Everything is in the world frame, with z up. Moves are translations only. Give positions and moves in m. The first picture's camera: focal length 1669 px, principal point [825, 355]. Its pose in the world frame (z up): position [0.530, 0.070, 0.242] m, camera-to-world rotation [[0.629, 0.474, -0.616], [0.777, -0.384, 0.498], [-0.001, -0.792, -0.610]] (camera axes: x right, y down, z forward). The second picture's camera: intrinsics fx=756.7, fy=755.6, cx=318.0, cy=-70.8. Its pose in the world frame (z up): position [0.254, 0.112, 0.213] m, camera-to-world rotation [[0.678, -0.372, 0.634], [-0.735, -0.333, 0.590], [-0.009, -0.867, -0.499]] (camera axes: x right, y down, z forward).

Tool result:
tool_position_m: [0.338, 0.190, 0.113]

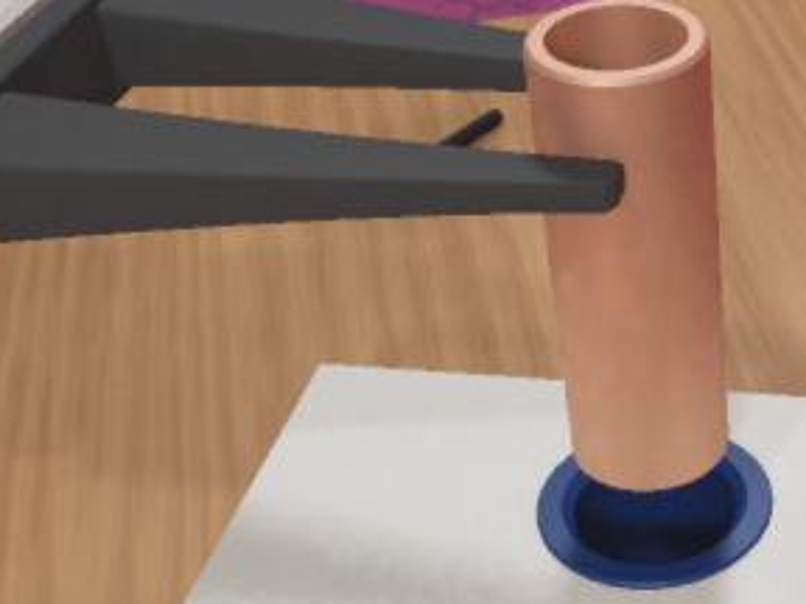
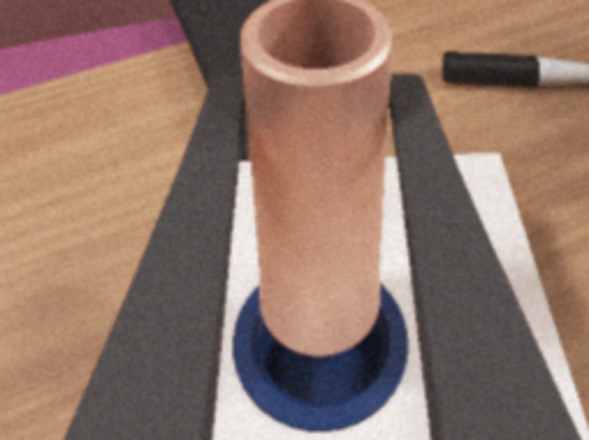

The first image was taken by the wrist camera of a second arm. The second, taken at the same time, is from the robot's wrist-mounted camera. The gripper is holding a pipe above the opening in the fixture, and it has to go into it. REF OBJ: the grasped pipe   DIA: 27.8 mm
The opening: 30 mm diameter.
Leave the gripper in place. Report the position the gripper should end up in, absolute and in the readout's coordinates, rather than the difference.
[0.338, 0.190, 0.113]
